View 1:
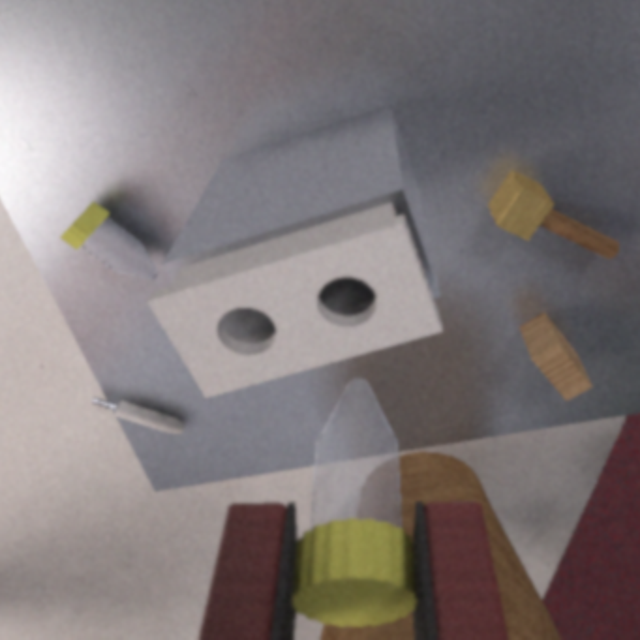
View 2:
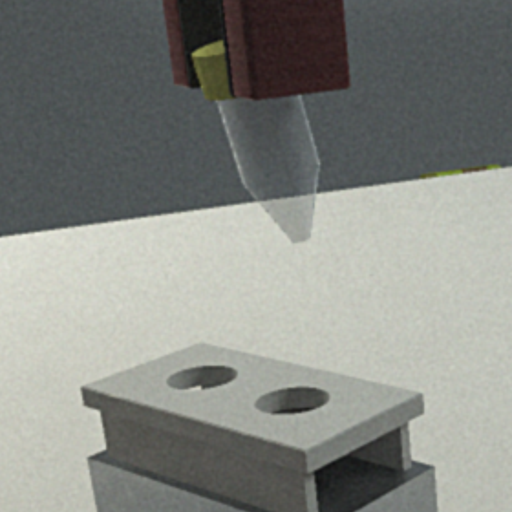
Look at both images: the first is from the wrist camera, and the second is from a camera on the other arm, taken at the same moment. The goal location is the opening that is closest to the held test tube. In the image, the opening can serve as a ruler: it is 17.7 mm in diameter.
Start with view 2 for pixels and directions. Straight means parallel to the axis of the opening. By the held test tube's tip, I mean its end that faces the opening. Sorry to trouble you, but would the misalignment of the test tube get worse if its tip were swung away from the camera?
Yes
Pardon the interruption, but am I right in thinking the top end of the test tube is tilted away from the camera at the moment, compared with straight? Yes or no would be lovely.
No
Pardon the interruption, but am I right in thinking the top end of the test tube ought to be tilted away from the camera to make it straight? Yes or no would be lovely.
Yes
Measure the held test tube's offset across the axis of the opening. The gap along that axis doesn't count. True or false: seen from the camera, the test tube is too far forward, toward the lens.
True
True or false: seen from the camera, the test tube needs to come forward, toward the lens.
False
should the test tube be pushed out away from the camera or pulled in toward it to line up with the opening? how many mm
pushed out away from the camera, 1.2 mm
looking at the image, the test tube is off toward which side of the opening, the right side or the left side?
the right side
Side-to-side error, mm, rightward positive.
5.9 mm
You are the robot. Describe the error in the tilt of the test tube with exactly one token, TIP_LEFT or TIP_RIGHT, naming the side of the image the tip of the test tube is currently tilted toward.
TIP_RIGHT
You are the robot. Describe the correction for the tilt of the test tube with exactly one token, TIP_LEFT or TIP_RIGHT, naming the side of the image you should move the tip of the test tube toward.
TIP_LEFT
